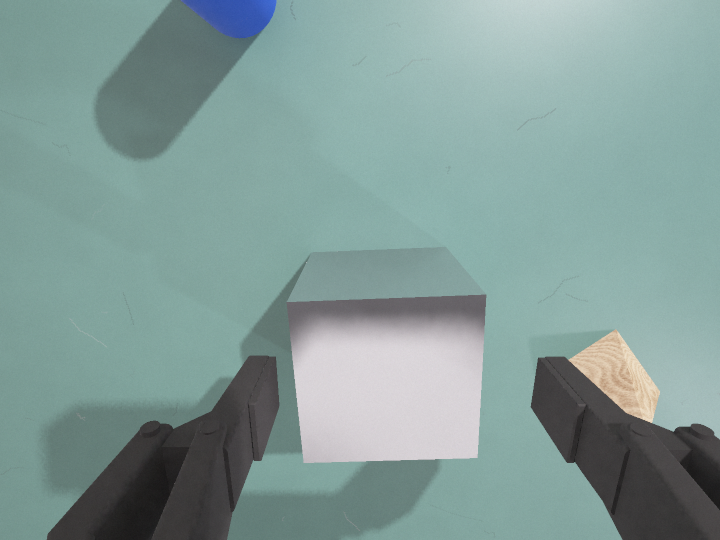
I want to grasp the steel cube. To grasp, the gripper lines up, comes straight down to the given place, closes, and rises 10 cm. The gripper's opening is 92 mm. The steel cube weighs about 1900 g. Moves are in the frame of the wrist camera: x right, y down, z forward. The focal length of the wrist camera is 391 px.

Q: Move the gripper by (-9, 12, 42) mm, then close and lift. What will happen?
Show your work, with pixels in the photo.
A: Open fingertips: (277, 382) and (473, 382)
Their height above the table: 19 mm
Way in: clear.
The fingers overlap it by 44 mm from their tips.
Width at the pads: 62 mm
Once gripped, the pads press on it head-on.
Weight: about 1900 g
Center of mass: (383, 341), 28 mm horizontally from the middle of where it's gripped
That's more twist than the pads can resist.
Answer: It swings in the fingers, since they grip too far from its center of mass.
